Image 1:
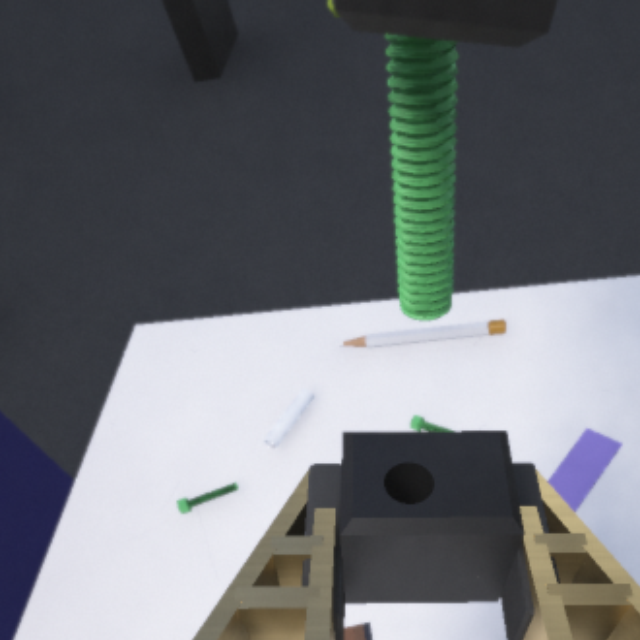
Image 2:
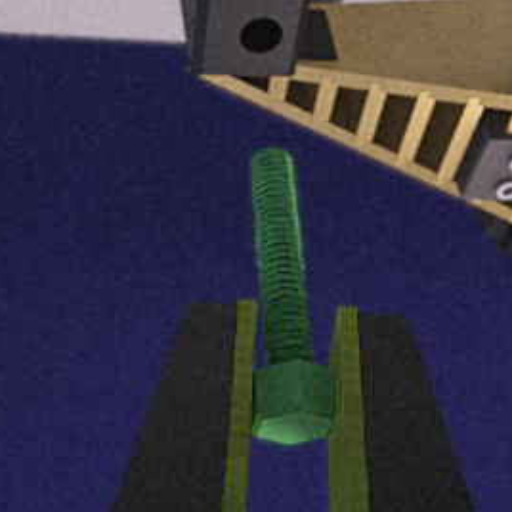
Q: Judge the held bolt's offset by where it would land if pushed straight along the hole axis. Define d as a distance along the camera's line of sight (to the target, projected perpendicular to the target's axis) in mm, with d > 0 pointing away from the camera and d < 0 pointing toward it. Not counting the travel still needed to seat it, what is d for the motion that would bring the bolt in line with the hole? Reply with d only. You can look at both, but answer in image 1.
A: -3.3
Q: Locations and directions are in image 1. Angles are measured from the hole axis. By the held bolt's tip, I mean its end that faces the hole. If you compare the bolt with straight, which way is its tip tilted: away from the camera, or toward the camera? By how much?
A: Toward the camera, 4 degrees
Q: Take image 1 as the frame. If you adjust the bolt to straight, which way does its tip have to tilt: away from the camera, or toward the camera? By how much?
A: Away from the camera, 4 degrees
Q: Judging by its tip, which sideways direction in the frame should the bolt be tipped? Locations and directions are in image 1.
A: Left
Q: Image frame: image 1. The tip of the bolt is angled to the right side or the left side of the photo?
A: It is angled to the right side.
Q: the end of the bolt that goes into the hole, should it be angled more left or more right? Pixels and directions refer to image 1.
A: left
